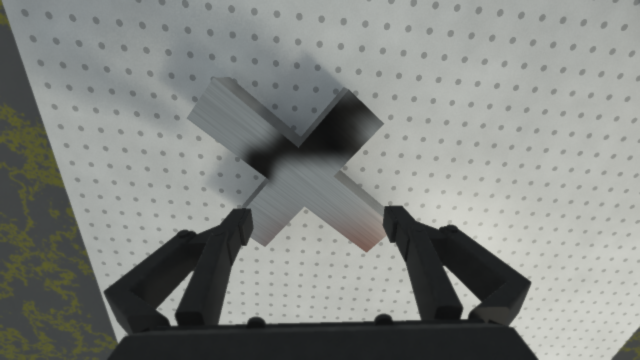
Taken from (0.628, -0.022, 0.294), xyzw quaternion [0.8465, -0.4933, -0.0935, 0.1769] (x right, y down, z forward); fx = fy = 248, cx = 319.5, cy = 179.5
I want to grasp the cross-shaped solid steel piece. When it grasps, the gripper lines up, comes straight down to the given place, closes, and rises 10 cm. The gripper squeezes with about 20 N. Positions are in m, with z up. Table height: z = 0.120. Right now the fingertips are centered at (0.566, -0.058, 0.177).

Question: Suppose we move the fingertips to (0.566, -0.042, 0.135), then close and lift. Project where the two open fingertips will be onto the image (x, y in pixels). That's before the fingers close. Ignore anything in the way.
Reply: (245, 174) and (348, 172)

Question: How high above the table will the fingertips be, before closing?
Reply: 0.015 m

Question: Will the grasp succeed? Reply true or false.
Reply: true
